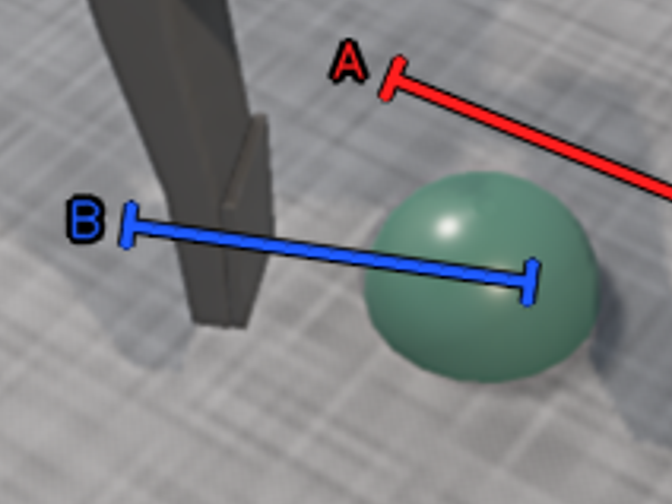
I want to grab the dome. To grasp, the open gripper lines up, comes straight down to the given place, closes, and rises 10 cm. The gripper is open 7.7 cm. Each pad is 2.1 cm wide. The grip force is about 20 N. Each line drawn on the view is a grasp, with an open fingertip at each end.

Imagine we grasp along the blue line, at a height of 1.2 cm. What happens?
A finger hits the dome on the way in.
